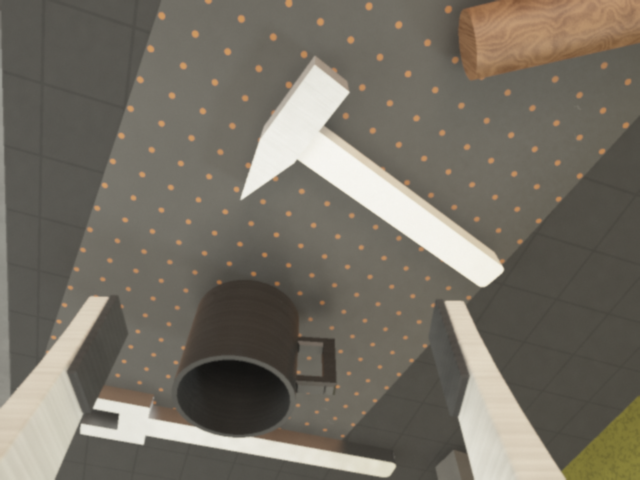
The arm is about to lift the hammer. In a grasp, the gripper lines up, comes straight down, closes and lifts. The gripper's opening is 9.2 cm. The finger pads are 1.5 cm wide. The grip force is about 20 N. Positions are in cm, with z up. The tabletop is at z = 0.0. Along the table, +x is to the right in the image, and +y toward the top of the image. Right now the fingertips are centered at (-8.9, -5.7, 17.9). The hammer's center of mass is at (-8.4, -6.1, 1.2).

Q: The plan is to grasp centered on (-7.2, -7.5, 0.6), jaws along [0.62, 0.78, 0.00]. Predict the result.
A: It's held firmly, and lifts cleanly.
